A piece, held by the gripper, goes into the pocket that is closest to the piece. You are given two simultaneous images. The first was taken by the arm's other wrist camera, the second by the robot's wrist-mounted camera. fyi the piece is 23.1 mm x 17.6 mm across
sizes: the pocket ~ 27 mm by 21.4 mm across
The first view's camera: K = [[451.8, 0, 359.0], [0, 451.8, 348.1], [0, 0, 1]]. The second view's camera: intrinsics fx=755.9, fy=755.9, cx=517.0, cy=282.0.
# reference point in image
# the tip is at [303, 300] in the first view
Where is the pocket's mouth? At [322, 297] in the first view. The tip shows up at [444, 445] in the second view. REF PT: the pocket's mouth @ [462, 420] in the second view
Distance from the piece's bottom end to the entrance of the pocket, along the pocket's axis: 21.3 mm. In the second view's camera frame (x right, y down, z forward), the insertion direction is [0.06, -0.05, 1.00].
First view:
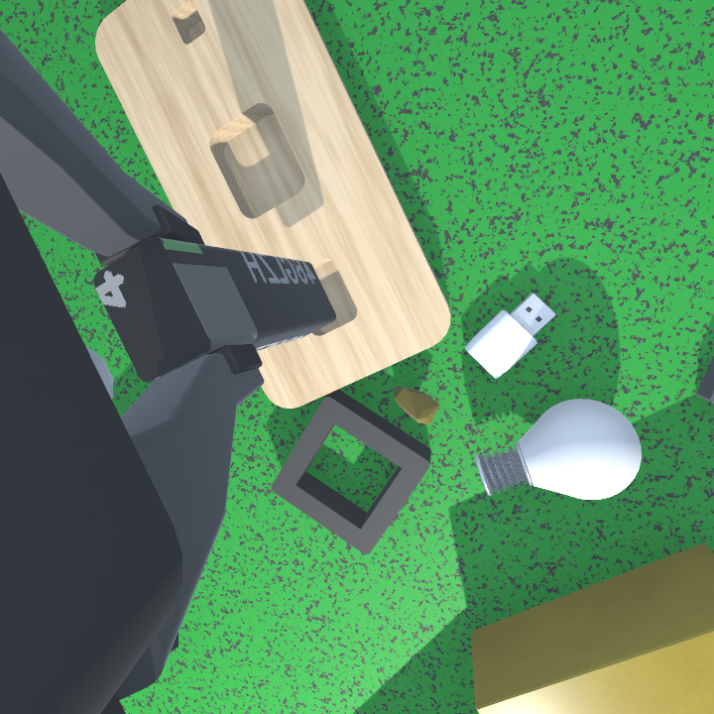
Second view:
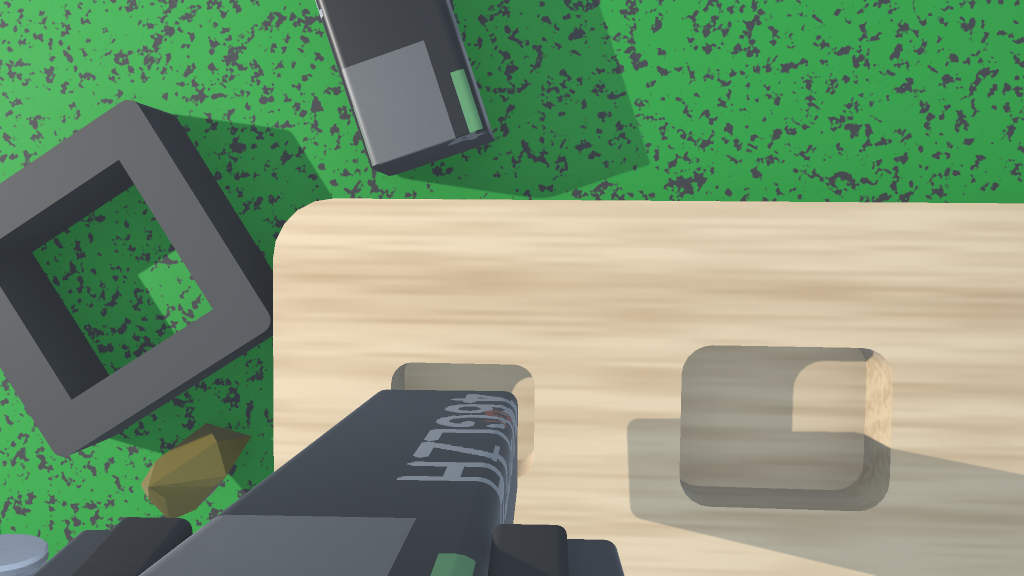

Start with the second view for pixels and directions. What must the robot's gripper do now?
It's lined up and straight, so push it straight in.
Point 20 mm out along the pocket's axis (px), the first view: [306, 299]
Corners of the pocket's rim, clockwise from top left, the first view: [285, 279], [330, 254], [360, 316], [314, 339]
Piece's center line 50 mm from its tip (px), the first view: [231, 305]
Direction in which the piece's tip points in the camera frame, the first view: [0.24, -0.13, 0.96]
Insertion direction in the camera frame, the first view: [0.20, -0.14, 0.97]
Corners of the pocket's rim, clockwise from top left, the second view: [391, 362], [535, 364], [533, 478], [390, 474]
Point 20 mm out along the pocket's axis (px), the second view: [445, 448]
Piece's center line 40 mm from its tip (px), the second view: [396, 533]
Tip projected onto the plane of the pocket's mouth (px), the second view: [462, 415]
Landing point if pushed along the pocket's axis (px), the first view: [320, 298]

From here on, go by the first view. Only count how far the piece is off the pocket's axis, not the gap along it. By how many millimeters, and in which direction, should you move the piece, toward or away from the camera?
0.9 mm toward the camera

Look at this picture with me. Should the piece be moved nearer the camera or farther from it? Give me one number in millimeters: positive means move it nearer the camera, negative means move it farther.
+0.9 mm
